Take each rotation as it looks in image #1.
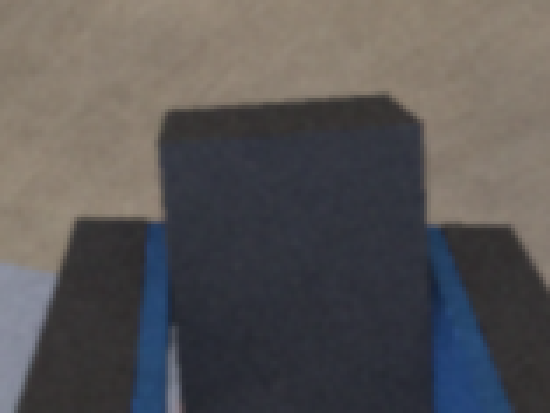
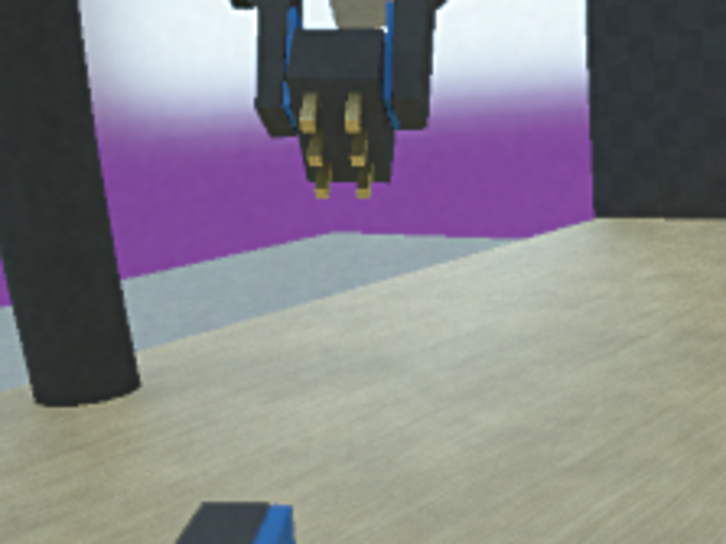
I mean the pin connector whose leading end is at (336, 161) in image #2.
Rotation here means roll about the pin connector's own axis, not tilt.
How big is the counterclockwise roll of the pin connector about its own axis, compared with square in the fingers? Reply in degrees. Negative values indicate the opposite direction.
6
